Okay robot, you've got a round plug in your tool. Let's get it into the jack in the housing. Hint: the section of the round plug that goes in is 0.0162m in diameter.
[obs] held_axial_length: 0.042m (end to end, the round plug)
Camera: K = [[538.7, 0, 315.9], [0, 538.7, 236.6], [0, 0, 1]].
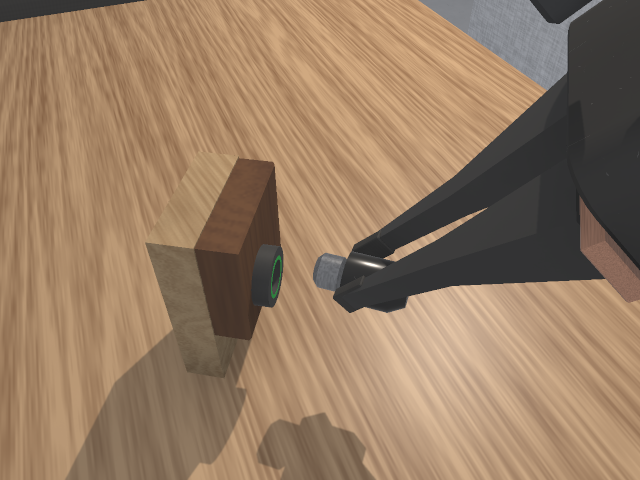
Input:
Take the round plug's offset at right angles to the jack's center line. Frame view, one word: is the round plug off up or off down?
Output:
up
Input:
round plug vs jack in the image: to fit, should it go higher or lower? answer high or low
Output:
low
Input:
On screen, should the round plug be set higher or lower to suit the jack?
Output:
lower
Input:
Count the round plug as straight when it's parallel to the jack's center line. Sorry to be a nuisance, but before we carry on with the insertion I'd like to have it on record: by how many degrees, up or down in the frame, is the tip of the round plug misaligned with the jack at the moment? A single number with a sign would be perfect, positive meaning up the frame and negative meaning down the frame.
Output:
+6°
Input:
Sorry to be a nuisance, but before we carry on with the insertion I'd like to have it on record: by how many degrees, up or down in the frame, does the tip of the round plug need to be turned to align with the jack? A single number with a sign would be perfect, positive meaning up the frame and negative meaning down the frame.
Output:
-6°
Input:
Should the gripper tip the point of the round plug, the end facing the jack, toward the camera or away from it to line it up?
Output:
Toward the camera
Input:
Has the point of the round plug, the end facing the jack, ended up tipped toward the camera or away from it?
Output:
Away from it
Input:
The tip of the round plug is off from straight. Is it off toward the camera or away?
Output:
away
